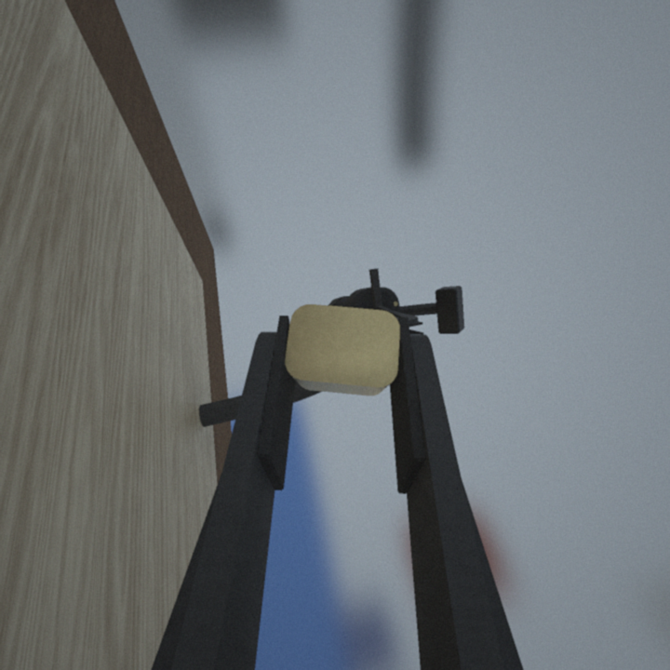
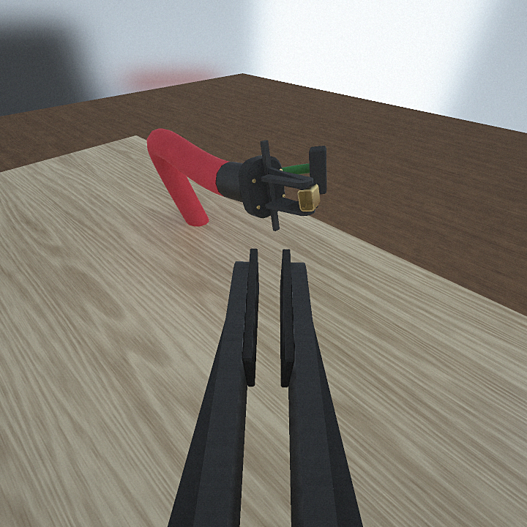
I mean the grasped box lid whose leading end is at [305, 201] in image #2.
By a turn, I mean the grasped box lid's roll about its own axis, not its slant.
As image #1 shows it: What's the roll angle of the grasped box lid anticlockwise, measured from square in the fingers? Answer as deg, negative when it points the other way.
-4.5
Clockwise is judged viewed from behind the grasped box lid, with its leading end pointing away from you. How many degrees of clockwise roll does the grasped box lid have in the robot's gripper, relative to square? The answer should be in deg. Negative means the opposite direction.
+4.5
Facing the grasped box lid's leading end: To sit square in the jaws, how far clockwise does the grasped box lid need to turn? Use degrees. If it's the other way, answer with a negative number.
+4.5
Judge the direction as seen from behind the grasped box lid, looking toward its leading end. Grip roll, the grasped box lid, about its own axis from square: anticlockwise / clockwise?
Clockwise
